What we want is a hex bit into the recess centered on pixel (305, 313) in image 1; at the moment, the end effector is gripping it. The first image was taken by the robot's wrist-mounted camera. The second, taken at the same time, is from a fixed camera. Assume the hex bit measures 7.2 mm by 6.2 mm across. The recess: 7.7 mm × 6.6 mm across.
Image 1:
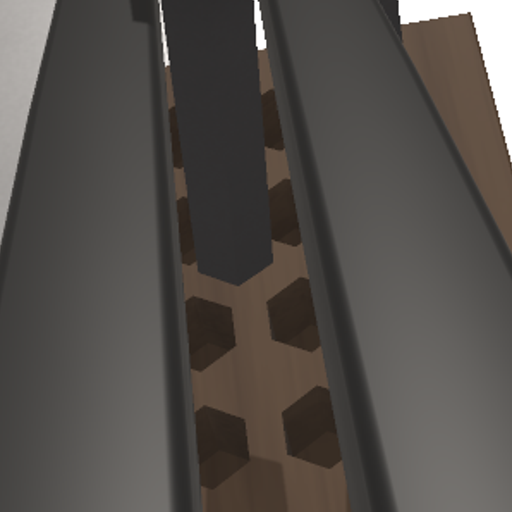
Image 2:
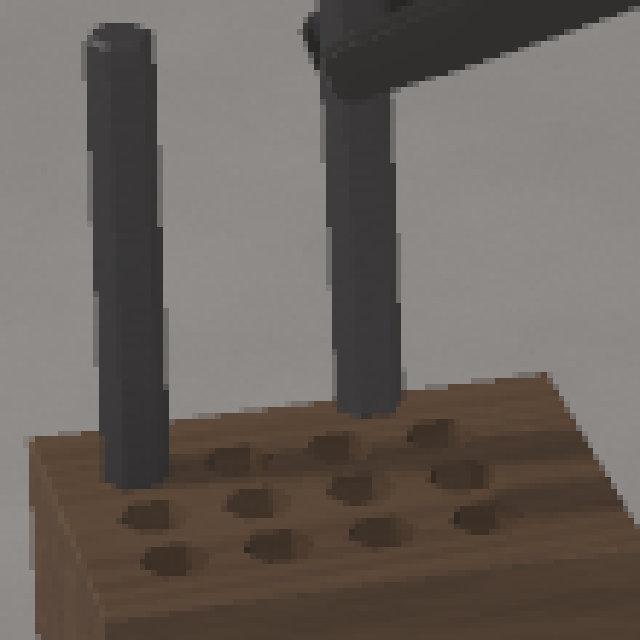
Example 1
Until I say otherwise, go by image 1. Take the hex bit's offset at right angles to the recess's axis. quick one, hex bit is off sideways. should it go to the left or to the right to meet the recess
to the right
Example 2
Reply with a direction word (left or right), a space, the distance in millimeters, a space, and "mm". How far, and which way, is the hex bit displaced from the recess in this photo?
left 5 mm
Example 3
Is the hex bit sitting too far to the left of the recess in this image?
Yes
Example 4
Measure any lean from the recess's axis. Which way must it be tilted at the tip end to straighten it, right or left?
right
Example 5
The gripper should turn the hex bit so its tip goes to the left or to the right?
So the tip goes to the right.
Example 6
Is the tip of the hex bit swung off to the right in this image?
No.
